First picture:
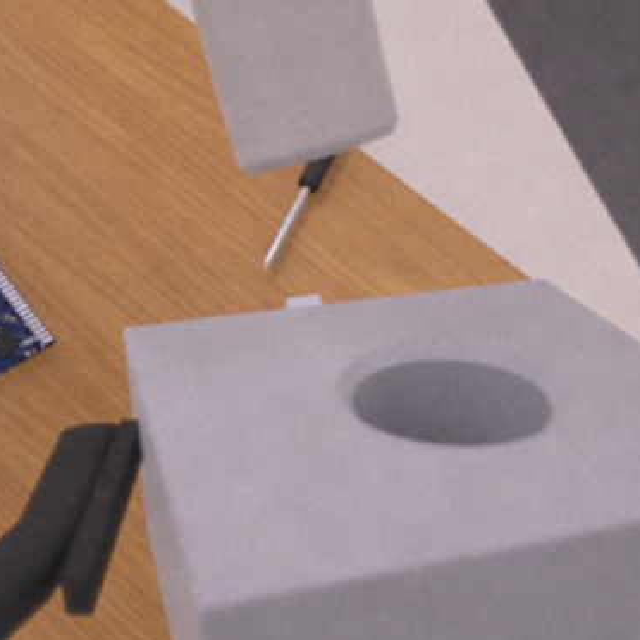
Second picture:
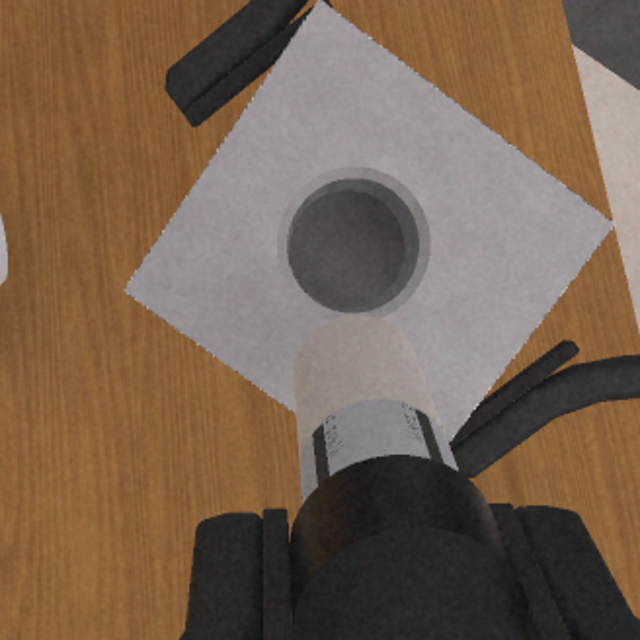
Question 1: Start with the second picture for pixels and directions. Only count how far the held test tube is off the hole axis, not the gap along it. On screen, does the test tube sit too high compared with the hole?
No

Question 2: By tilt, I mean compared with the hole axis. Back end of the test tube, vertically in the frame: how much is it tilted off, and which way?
17°, down

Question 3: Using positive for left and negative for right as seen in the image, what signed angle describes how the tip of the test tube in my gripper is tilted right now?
2°

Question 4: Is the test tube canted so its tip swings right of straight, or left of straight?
Left

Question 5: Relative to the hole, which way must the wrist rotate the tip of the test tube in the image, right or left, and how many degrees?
Right, 2 degrees
